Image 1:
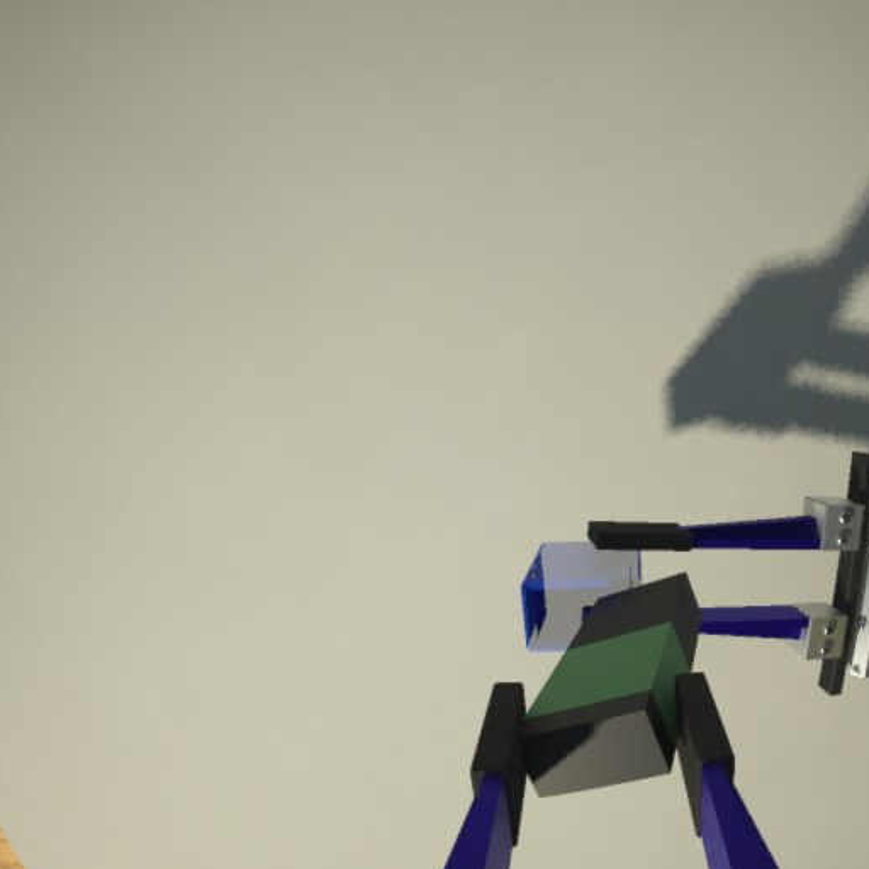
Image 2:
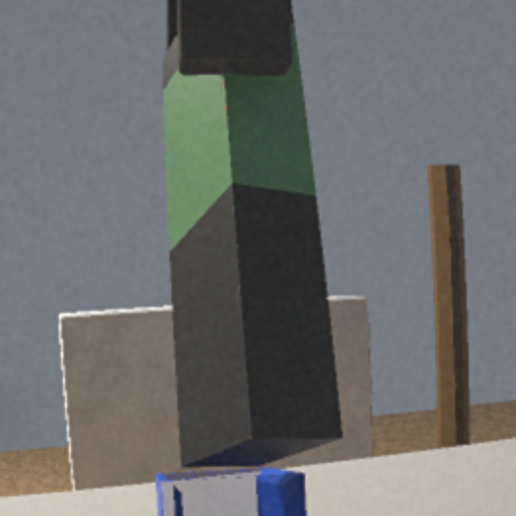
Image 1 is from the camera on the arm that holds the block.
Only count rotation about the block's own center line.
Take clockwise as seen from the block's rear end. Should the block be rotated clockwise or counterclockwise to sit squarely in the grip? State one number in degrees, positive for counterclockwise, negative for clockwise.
-18
